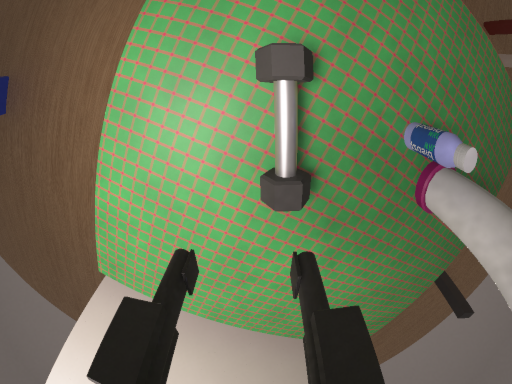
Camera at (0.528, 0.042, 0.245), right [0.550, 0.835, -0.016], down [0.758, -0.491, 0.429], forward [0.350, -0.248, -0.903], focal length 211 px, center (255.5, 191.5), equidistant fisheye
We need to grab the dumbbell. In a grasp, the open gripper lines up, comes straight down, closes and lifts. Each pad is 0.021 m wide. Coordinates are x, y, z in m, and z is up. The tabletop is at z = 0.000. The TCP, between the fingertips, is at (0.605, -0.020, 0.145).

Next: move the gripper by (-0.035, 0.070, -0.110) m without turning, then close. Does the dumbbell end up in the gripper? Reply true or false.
false

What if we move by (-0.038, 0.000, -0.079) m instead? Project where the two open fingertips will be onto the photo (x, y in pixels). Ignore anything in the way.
(192, 174) and (259, 174)

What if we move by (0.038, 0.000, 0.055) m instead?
(222, 359) and (327, 356)

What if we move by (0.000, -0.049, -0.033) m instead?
(167, 253) and (235, 258)

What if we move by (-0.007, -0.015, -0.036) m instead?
(189, 231) and (265, 233)
